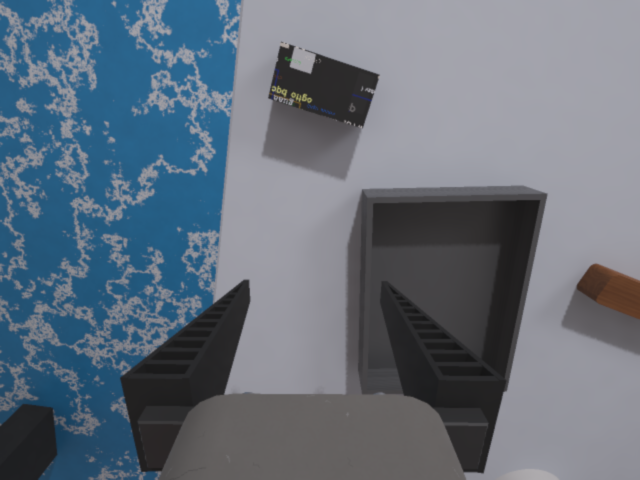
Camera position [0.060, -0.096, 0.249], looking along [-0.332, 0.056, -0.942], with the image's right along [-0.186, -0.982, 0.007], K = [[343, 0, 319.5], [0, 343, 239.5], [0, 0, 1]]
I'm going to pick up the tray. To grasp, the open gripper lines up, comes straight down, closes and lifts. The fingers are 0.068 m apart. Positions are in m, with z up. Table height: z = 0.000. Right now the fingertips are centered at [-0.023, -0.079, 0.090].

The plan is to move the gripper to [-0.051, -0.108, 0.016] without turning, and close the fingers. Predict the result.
It's held firmly, and lifts cleanly.

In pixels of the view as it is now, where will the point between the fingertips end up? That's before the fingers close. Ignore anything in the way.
[361, 268]

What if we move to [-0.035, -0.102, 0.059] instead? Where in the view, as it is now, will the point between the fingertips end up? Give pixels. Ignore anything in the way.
[356, 276]

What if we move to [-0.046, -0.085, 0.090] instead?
[334, 325]

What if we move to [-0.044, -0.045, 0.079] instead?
[263, 322]

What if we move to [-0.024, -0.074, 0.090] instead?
[307, 293]

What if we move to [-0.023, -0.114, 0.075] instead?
[377, 266]

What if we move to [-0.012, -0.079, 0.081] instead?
[311, 264]

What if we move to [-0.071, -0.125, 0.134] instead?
[438, 415]

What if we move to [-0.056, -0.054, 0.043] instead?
[289, 306]
